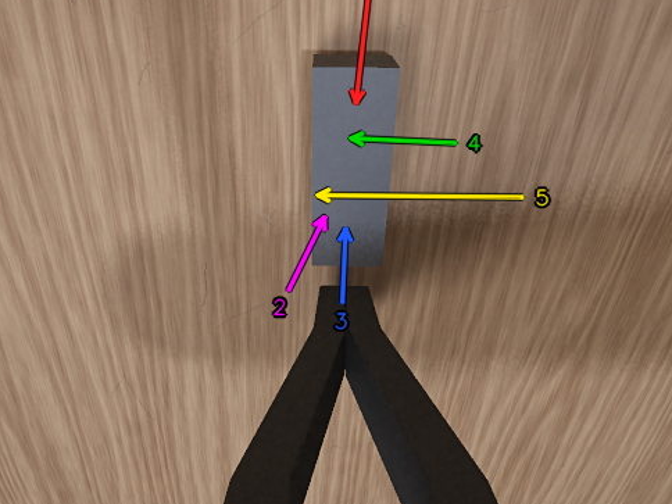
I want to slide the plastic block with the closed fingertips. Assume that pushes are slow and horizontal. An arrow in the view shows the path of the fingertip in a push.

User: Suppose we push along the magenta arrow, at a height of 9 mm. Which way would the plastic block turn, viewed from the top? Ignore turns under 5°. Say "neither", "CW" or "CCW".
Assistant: neither
